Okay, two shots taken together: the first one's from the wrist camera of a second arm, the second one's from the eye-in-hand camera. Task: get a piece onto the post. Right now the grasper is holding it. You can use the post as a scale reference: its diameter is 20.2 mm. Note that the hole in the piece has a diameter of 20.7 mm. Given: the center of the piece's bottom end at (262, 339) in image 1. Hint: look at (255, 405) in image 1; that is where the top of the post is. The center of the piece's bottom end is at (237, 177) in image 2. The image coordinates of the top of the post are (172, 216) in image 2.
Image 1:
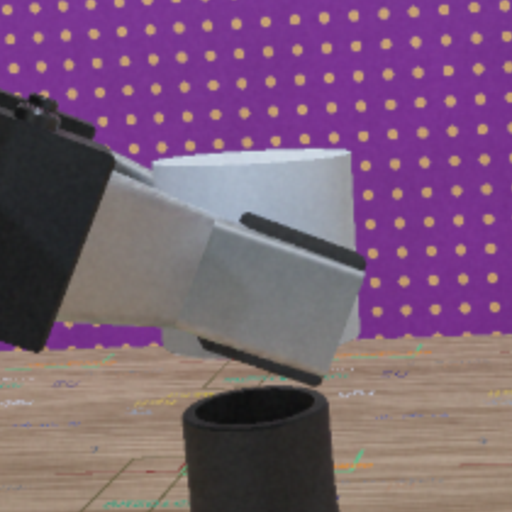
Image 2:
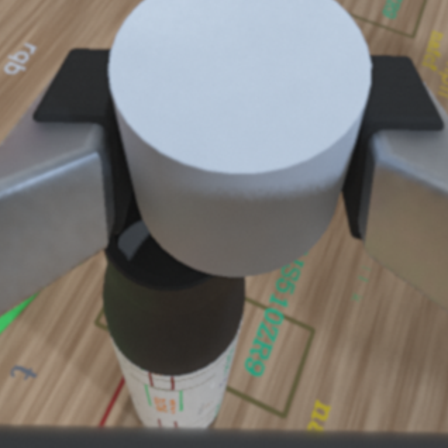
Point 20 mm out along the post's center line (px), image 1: (242, 263)
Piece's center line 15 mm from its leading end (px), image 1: (255, 226)
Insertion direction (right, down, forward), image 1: [0.07, 0.99, 0.14]
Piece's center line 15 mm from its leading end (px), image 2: (239, 109)
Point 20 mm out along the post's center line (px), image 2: (169, 145)
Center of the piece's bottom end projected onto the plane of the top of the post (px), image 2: (232, 213)
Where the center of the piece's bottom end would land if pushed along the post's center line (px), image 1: (269, 422)

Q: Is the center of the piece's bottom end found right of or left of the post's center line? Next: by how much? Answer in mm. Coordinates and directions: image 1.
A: 1.7 mm right

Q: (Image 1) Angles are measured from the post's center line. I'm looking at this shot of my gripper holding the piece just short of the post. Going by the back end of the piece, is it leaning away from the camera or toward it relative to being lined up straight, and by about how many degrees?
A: Away from the camera, 3°

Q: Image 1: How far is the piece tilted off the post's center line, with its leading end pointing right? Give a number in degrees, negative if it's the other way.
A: -2

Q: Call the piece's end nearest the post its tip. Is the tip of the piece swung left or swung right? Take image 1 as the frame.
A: It's swung left.

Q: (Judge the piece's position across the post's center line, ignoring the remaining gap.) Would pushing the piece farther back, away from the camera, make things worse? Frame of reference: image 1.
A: No

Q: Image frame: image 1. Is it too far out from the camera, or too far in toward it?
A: Too far in toward the camera, 8.3 mm.

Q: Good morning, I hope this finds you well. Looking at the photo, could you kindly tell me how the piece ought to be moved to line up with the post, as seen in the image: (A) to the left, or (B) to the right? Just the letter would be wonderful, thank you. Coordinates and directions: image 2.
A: A

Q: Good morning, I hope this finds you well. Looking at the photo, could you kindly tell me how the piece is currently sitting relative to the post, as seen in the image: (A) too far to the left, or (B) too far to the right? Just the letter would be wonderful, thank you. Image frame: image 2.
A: B
